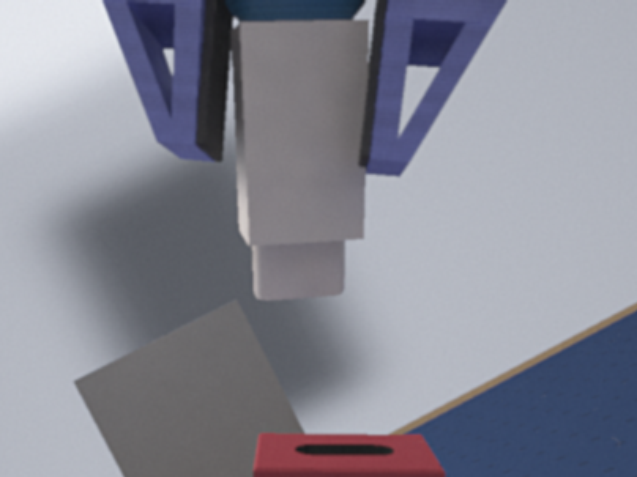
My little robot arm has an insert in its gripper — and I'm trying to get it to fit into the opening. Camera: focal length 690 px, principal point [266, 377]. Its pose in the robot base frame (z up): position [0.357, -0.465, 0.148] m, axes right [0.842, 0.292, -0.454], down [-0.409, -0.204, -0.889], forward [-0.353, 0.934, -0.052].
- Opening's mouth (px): [344, 449]
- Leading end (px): [299, 294]
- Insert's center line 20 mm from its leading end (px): [297, 142]
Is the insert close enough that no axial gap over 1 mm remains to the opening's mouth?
No
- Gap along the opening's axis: 22.4 mm
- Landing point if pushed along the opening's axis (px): [298, 448]
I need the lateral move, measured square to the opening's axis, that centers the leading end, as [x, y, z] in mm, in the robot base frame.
[5.7, 1.5, -3.1]
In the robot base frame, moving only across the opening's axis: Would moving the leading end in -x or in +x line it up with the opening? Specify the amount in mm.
5.7 mm +x
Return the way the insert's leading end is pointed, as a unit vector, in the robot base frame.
[-0.49, 0.18, -0.85]
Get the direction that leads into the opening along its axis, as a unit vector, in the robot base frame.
[-0.47, 0.00, -0.88]
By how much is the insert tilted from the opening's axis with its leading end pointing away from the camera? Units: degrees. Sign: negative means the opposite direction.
10
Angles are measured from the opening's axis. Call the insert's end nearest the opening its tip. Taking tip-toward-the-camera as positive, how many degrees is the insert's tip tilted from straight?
-10 degrees
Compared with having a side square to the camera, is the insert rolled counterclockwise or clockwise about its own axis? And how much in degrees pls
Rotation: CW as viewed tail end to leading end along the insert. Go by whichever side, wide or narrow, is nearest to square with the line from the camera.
11 degrees counterclockwise
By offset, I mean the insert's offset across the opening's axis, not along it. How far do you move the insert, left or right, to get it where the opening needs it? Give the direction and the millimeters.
6.6 mm right
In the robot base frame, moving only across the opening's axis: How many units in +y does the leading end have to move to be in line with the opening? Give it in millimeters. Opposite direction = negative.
1.5
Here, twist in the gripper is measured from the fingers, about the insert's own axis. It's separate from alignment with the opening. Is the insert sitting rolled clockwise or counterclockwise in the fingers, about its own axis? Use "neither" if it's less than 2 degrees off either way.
Counterclockwise
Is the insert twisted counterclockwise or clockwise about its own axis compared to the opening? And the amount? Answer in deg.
10 degrees counterclockwise
